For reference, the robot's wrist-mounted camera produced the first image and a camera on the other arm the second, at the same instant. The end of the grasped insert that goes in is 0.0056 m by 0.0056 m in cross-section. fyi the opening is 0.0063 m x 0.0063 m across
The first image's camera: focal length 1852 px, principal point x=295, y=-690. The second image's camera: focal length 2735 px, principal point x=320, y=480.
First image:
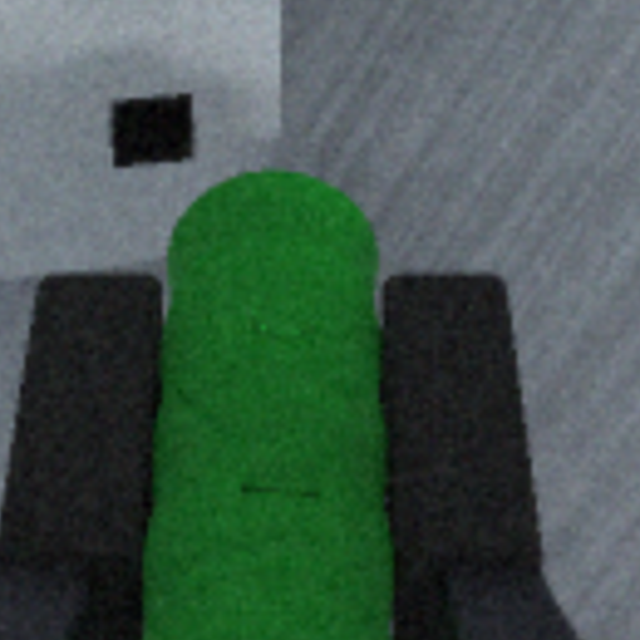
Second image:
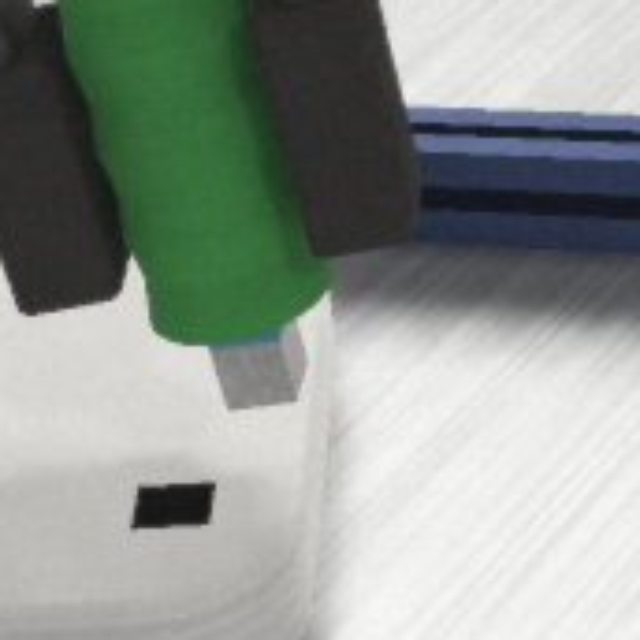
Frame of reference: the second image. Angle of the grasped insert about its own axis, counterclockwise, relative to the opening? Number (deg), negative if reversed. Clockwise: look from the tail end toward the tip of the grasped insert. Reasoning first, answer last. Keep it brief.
Across its tip, its midline runs from x=234, y=393 to x=303, y=384
Matched to the opening, that would run from x=233, y=395 to x=304, y=382
So it's rolled about 6° clockwise
Answer: -6
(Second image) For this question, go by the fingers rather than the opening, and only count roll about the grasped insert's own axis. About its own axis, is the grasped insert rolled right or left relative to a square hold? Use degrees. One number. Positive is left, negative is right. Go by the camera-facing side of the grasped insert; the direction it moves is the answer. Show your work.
Across its tip, its midline runs from x=234, y=393 to x=303, y=384
Square in the fingers, that would run from x=233, y=395 to x=304, y=382
So it's rolled about 6° left
Answer: 6
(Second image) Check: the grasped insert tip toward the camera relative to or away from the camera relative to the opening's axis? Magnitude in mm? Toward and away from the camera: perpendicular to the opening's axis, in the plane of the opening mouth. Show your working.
The second image: tip at x=269, y=388, opening at x=173, y=505
The first image: tip at x=274, y=169, opening at x=152, y=130
Let g be the gap along the axis, d the offset away from the second image's camera, and s the offset to the right in the second image
s ≈ 8.7 mm
In the second image it looks 7.8 mm out along the axis: 0.85 g + 0.53 d - 0.01 s = 7.8
In the first image it looks 3.6 mm out along the axis: 0.66 g - 0.74 d - 0.08 s = 3.6
Solving: g = 8.3 mm, d = 1.6 mm
Answer: away, 1.6 mm
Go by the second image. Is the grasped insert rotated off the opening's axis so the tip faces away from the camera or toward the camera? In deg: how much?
toward, 1°
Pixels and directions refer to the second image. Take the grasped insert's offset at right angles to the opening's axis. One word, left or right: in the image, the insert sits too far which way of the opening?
right
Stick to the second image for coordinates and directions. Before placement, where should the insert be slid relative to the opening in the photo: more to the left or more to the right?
It should be slid more to the left.
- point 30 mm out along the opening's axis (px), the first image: x=183, y=483
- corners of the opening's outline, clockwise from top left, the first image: x=110, y=101, x=192, y=93, x=194, y=160, x=112, y=168
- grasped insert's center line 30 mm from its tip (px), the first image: x=268, y=560
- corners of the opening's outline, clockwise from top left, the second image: x=138, y=486, x=216, y=481, x=209, y=525, x=129, y=529
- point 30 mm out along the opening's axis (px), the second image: x=119, y=160
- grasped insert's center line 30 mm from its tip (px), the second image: x=165, y=36
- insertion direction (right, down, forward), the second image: [0.10, 0.84, 0.53]
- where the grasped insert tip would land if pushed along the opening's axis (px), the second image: x=280, y=479
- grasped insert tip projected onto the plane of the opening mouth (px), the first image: x=260, y=88
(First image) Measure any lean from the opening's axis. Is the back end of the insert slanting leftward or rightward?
It slants leftward.
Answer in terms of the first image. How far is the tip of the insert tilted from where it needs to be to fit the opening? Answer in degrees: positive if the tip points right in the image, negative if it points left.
+8°
